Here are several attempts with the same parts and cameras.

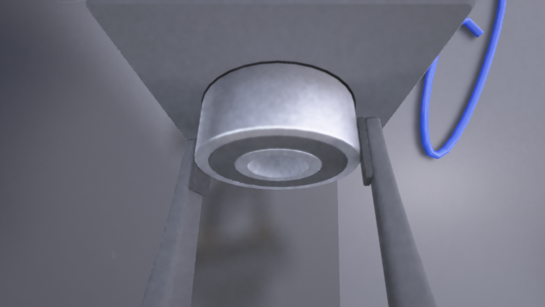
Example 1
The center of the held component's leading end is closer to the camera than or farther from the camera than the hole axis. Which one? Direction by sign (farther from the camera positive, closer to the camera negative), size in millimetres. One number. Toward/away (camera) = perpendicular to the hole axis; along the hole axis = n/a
0
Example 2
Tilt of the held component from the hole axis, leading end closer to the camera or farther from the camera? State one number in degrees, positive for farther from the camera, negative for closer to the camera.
0
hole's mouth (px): (278, 116)
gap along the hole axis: 0 mm

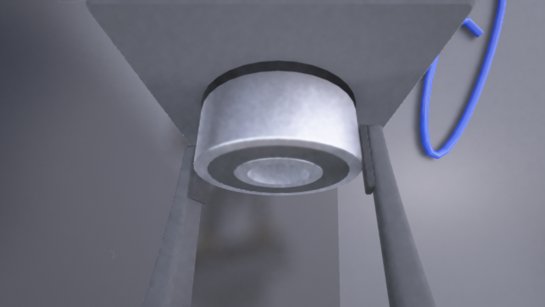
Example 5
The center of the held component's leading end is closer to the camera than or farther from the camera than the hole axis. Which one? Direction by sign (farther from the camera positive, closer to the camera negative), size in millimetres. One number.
0
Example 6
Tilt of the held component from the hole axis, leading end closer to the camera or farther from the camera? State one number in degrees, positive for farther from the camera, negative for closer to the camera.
0
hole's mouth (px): (278, 116)
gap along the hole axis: 2 mm

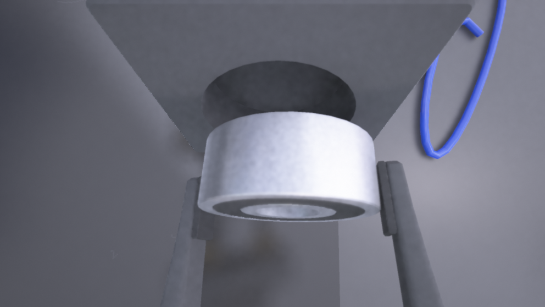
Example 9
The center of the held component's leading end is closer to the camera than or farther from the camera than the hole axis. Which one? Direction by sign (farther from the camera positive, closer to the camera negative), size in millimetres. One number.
-1
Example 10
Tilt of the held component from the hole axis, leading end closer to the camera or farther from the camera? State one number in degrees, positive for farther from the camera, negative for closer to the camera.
-3
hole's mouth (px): (278, 116)
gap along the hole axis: 12 mm

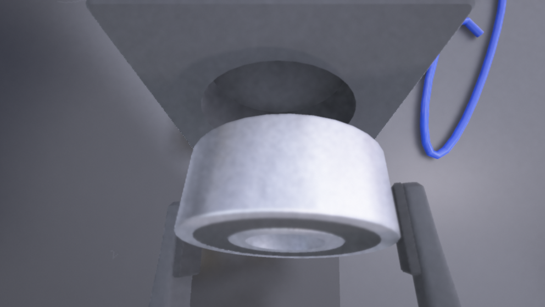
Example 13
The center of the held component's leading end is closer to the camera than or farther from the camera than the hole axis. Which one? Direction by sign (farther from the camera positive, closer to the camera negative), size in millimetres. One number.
-7
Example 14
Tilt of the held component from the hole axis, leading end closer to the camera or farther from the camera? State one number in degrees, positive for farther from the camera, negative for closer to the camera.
6
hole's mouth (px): (278, 116)
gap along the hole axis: 20 mm

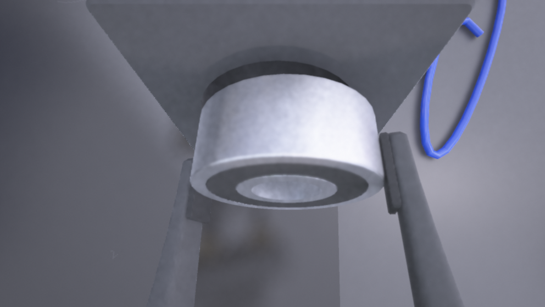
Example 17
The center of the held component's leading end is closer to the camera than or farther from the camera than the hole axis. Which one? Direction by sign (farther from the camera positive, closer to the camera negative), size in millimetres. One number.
-6
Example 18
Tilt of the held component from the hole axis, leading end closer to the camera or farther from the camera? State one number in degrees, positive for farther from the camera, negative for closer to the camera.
0
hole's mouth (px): (278, 116)
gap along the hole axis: 8 mm

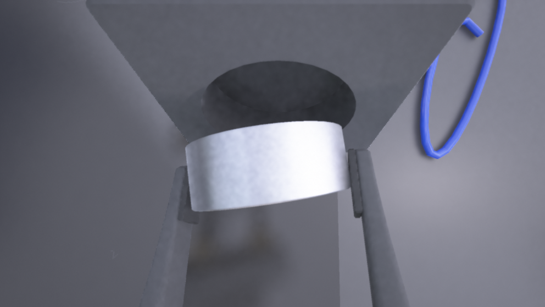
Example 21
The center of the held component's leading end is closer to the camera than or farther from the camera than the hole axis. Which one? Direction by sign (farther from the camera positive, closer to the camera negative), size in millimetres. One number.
1
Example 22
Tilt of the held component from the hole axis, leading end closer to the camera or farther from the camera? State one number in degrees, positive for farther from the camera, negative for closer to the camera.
-18
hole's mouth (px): (278, 116)
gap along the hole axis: 8 mm

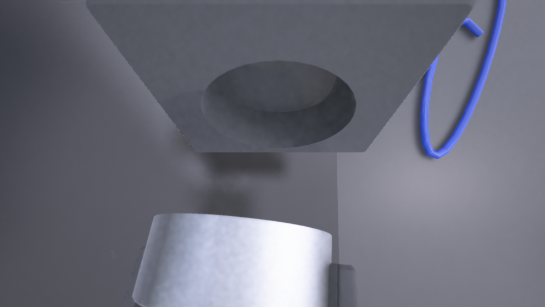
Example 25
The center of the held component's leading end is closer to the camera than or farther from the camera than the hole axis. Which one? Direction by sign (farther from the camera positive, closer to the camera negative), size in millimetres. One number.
3
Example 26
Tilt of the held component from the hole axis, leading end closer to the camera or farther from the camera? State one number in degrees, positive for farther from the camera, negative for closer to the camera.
-2
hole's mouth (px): (278, 116)
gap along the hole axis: 31 mm

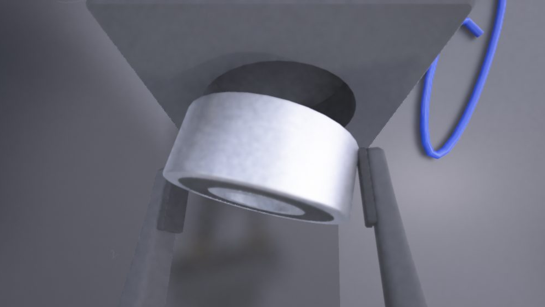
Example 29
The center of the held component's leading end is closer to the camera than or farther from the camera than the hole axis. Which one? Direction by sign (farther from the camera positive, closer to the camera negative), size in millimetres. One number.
-5
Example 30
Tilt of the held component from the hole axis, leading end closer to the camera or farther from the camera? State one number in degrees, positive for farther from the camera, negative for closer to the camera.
-4
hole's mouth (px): (278, 116)
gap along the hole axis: 11 mm
